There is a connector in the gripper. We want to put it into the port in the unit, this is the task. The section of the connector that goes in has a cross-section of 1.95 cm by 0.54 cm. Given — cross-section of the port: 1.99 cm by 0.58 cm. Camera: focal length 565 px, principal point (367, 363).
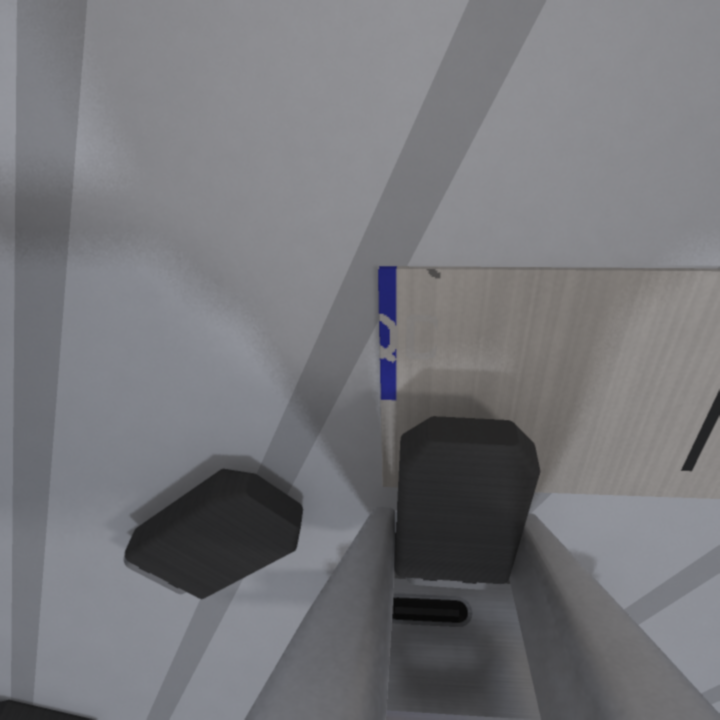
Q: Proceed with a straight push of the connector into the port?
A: Not yet. Shift the connector 4 mm left. Then guide it straight in.
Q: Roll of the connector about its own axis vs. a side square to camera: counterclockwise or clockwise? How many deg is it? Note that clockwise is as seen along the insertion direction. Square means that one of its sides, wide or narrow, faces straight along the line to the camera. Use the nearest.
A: Counterclockwise, 10°
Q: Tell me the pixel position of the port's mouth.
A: (426, 609)
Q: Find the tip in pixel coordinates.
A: (448, 576)
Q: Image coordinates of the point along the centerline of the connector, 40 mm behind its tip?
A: (467, 458)
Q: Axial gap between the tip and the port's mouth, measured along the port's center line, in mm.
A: 15 mm
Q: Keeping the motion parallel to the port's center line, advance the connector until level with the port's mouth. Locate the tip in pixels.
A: (444, 611)
